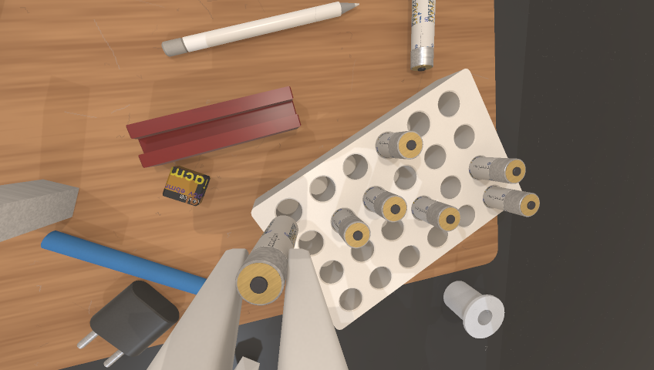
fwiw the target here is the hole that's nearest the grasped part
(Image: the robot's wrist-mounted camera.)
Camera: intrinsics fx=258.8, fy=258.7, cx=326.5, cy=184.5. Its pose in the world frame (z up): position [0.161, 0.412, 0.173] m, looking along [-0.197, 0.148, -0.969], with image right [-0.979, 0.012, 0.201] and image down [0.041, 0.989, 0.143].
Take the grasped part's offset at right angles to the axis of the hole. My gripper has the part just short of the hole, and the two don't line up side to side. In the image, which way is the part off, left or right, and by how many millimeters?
Left, 4 mm
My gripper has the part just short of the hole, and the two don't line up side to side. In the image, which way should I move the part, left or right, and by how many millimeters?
Right, 4 mm
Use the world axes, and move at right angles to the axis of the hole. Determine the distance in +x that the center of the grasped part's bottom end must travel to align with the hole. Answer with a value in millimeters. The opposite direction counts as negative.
-4
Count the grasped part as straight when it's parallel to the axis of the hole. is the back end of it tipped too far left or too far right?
left
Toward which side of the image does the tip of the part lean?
Right
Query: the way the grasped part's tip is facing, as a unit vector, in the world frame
[-0.18, 0.00, -0.98]
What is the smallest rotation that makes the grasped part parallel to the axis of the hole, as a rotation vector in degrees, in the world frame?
[0, -10, 0]
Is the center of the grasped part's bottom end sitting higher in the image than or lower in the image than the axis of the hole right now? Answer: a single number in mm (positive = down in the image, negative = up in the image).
3
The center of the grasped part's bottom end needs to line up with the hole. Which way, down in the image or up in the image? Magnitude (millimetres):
up, 3 mm
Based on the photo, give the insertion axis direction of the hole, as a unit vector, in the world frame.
[0.00, 0.00, -1.00]
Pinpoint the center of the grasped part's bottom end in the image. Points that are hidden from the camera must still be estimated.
(283, 229)
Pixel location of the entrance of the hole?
(289, 211)
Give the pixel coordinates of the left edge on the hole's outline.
(276, 212)
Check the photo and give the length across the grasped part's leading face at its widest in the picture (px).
30 px
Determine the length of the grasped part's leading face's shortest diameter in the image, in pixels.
28 px
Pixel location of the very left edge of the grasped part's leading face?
(268, 229)
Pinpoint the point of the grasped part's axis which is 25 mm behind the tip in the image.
(274, 249)
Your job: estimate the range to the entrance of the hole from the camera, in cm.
15.0 cm
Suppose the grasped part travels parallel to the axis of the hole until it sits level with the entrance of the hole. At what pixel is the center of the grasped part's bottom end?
(281, 216)
